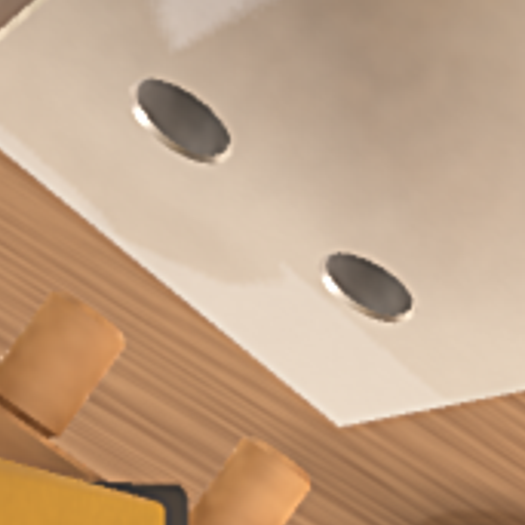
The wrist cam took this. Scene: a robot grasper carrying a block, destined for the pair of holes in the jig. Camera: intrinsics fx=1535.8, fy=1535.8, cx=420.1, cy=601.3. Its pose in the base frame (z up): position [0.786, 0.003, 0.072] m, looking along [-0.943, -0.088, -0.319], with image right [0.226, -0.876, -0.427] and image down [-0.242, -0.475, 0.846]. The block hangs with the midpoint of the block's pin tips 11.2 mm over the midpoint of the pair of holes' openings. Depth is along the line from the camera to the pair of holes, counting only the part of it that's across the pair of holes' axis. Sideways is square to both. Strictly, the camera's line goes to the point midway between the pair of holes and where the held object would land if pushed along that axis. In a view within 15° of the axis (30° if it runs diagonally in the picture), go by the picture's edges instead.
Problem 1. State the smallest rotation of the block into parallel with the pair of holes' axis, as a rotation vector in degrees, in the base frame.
[7, 16, 0]
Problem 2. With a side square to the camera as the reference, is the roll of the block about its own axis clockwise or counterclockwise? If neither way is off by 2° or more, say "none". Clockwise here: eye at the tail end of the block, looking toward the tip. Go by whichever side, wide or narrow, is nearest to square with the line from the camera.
clockwise
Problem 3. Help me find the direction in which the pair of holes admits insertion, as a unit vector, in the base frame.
[0.00, 0.00, -1.00]
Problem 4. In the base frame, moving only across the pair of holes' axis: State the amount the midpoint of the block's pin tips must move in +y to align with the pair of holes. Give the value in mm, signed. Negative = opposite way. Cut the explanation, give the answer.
0.1
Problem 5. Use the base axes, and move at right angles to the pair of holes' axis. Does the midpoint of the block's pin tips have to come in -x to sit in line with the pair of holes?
no
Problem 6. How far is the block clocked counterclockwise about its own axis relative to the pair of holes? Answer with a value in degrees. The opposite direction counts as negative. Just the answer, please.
1.7
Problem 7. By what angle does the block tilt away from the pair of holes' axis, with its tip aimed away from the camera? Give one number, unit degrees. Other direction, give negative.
-17.0
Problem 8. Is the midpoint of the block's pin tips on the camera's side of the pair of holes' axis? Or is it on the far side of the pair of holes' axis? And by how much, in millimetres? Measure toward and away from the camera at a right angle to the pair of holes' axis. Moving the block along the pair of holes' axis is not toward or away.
8.8 mm to the far side
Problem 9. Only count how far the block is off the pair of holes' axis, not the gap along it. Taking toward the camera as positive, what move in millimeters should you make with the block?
8.8 mm
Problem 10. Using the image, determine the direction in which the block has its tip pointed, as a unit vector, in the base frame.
[0.28, -0.12, -0.95]
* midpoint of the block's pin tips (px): (190, 387)
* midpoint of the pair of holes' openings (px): (277, 208)
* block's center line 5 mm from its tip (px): (150, 443)
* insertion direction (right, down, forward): [0.43, -0.85, 0.32]
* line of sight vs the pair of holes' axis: 61.4°
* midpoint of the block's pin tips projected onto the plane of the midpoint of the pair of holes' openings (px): (261, 266)
